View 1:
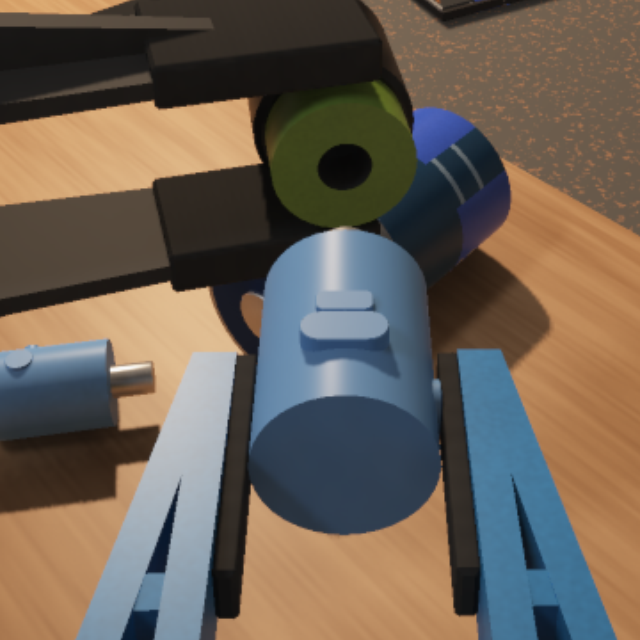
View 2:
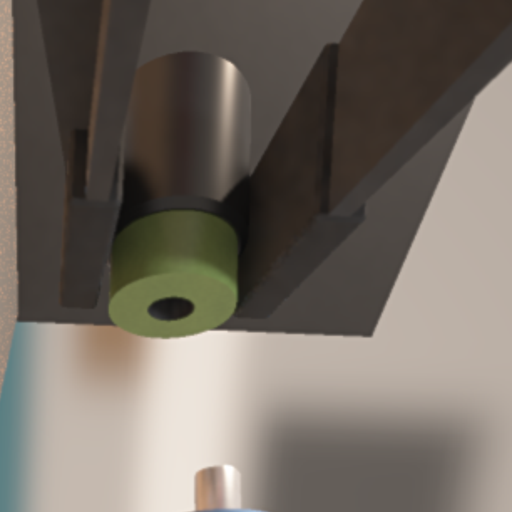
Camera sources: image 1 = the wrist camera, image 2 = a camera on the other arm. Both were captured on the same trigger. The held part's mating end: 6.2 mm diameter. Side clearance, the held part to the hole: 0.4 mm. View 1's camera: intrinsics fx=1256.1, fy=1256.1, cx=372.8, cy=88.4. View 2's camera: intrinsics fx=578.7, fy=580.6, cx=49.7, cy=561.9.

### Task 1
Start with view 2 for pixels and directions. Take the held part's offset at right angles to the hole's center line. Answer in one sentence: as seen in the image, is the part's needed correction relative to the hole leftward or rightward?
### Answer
Its needed correction is leftward.

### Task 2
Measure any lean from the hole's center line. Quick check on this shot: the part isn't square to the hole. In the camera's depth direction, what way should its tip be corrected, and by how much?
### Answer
Toward the camera, 8°

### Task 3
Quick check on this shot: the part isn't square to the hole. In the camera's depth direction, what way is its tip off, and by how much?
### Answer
Away from the camera, 8°

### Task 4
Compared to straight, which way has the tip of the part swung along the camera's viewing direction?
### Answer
Away from the camera

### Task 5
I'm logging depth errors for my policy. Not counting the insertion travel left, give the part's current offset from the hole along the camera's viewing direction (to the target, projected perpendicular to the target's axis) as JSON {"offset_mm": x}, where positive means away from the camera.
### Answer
{"offset_mm": -1.9}

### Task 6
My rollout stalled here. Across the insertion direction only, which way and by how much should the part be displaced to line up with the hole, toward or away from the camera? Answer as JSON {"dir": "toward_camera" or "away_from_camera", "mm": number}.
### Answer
{"dir": "away_from_camera", "mm": 1.9}

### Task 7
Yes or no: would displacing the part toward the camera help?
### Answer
No
